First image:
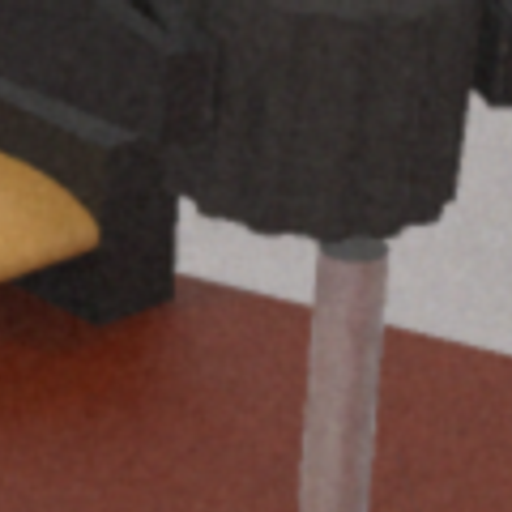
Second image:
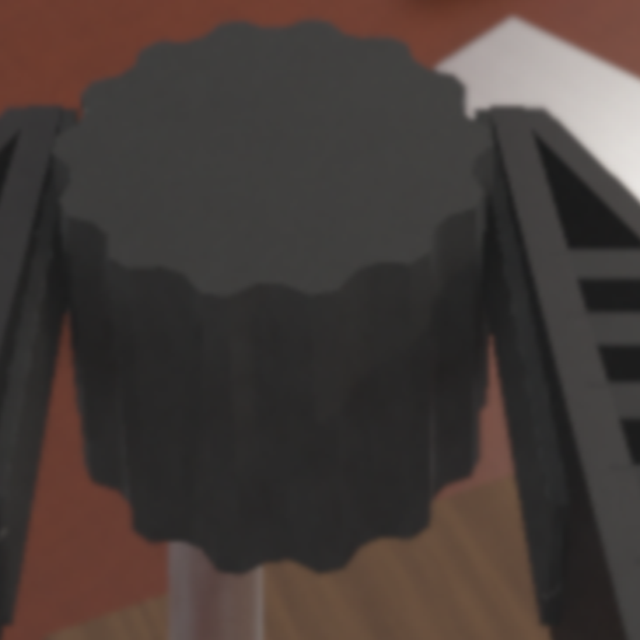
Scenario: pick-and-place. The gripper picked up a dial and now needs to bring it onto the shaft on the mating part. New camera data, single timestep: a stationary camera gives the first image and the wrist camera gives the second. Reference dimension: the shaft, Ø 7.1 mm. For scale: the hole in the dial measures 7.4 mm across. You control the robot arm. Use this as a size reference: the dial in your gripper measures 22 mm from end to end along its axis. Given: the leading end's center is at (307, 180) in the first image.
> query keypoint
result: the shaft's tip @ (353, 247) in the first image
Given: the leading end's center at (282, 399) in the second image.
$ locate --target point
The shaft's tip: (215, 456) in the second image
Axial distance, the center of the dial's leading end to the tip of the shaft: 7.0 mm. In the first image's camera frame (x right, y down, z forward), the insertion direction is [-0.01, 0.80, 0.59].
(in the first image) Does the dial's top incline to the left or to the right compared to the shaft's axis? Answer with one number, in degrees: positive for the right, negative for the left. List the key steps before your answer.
Leading end at (307, 180)
10 mm back along its center line: (318, 83)
If it were straight, that would be at (314, 83)
The difference has a component of 4.3 px to the right
At about 10.38 px/mm, that's 4.3 / 10.38 = 0.4 mm
Its top leans asin(0.4 / 10) = 2° that way, so its leading end points to the left
=> 2
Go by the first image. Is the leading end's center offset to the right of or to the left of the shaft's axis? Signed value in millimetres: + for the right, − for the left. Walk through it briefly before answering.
Leading end at (307, 180), shaft at (353, 247)
Gap along the axis ≈ 7.0 mm
Pushed straight on, it lands at (302, 246)
Its miss has a component of 50.6 px to the left
Scale that way ≈ 10.14 px/mm
Offset = 50.6 / 10.14 = 5.0 mm
=> -5.0
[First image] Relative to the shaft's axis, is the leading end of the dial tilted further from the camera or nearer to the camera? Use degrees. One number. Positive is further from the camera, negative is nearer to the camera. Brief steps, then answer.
Leading end at (307, 180)
10 mm back along its center line: (318, 83)
If it were straight, that would be at (314, 83)
The difference has a component of 0.6 px further from the camera
At about 4.09 px/mm, that's 0.6 / 4.09 = 0.1 mm
Its top leans asin(0.1 / 10) = 1° that way, so its leading end points nearer to the camera
=> -1
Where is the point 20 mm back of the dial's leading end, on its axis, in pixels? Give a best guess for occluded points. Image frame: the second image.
(273, 168)
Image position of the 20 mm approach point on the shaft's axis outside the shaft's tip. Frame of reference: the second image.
(215, 236)
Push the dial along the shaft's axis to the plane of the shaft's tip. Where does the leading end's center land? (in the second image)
(280, 473)
